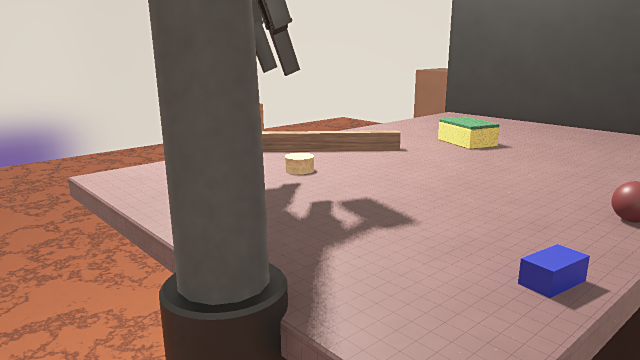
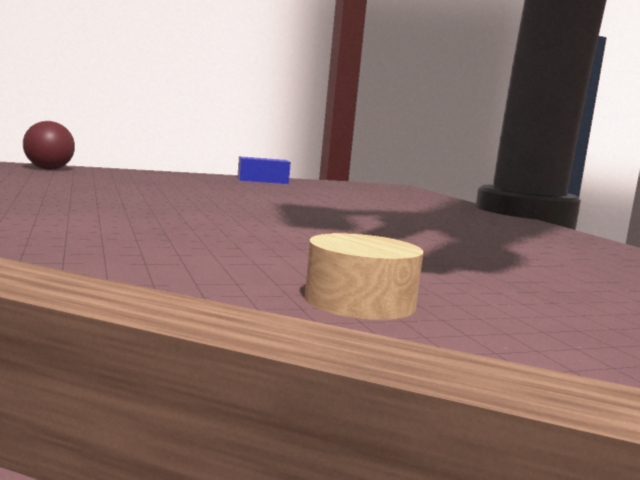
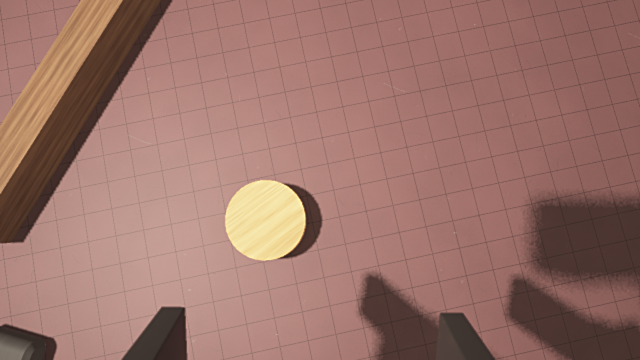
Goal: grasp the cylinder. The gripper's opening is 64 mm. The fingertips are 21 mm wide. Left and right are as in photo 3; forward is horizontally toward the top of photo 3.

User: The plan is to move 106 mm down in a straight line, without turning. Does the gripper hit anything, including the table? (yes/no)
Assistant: no
